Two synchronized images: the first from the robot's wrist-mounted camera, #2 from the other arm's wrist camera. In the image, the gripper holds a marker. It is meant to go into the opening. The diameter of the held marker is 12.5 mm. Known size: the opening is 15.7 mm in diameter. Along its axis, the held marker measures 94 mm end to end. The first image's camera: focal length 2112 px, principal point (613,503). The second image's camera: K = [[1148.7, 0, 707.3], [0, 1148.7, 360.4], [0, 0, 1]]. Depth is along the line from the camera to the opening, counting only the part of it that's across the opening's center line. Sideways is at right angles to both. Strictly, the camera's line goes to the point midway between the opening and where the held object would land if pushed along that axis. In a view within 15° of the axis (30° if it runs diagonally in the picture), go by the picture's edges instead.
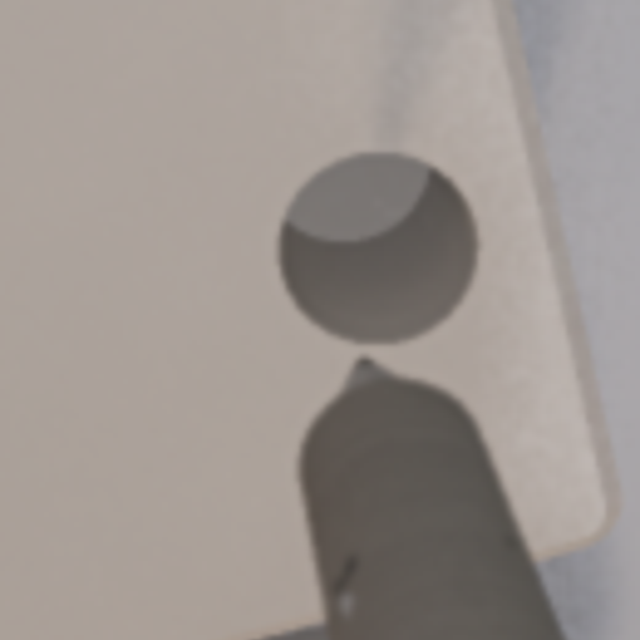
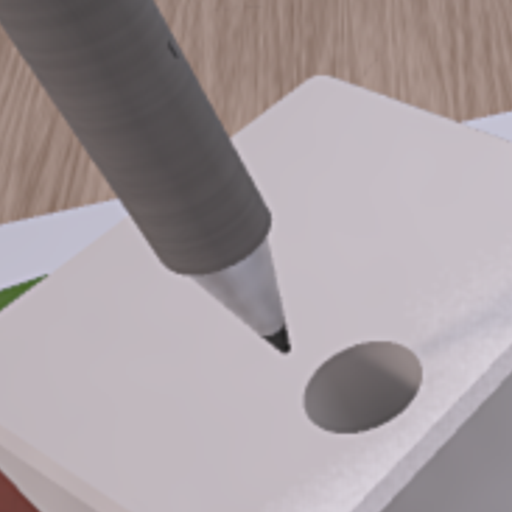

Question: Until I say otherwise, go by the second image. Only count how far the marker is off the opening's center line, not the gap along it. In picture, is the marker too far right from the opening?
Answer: No
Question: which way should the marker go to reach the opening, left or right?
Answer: right
